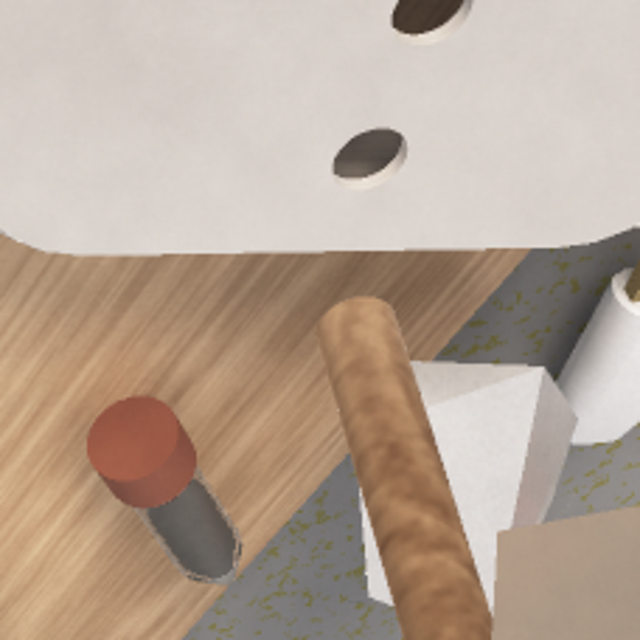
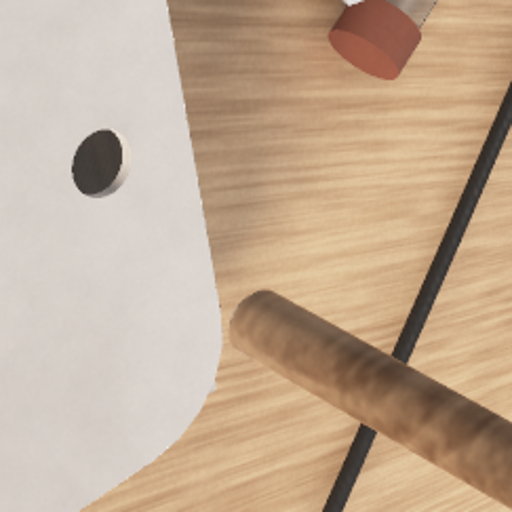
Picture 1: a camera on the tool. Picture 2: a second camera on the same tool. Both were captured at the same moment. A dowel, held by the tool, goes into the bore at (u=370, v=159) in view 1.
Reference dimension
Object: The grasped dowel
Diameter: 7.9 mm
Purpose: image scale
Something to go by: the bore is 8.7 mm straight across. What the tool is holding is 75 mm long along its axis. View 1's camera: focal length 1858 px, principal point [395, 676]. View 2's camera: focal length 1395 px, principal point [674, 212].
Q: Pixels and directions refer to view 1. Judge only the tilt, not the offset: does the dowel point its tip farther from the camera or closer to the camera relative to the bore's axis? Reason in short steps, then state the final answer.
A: If it were straight, the dowel would be seen about 53° from end-on
It's seen about 47° from end-on
Its rear end leans 53 - 47 = 6° closer to the camera, so its tip points farther from the camera
Answer: farther
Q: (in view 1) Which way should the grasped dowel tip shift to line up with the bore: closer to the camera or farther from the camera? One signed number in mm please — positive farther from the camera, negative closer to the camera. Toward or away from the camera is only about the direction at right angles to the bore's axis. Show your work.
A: View 1: tip at [354, 319], bore at [370, 159]
View 2: tip at [248, 316], bore at [102, 163]
Let g be the gap along the axis, d the offset away from view 1's camera, and s the offset to the right in view 1
s ≈ -8.4 mm
In view 1 it looks 12.5 mm out along the axis: 0.76 g + 0.65 d + 0.02 s = 12.5
In view 2 it looks 11.6 mm across the axis (down is positive): -0.96 d - 0.27 s = 11.6
Solving: g = 25.0 mm, d = -9.7 mm
Answer: 9.7
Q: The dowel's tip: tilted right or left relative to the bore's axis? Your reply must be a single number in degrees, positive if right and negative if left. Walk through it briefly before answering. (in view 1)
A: Tip at [354, 319]
30 mm back along its center line: [428, 564]
If it were straight, that would be at [468, 567]
The difference has a component of 33.8 px left
At about 11.26 px/mm, that's 33.8 / 11.26 = 3.0 mm
Its rear end leans asin(3.0 / 30) = 6° that way, so its tip points right
Answer: 6
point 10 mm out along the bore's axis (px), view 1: [403, 227]
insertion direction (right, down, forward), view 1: [-0.35, -0.82, 0.44]
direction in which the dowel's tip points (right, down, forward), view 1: [-0.23, -0.82, 0.53]
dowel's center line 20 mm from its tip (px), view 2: [377, 389]
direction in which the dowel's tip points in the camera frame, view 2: [-0.84, -0.37, 0.40]
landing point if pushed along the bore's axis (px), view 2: [103, 262]
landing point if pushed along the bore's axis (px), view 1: [270, 139]
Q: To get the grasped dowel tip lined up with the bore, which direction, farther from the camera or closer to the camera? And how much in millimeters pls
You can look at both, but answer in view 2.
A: 6.0 mm closer
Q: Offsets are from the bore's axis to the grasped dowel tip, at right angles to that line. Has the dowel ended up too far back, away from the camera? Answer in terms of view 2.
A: Yes
